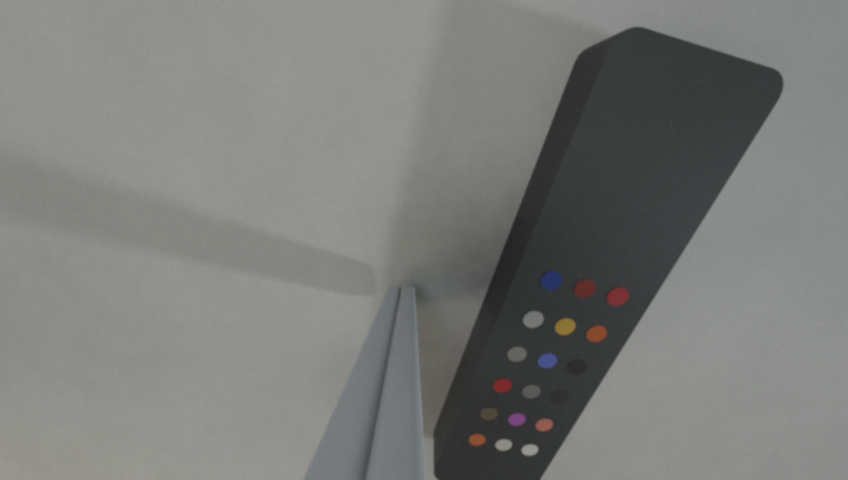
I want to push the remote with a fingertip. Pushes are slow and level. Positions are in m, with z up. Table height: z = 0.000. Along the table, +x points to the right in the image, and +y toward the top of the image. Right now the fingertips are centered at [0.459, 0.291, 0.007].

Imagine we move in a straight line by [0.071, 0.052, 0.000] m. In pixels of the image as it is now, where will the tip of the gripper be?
[615, 167]

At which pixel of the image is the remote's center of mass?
[550, 318]

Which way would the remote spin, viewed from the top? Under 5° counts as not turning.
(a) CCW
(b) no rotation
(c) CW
c
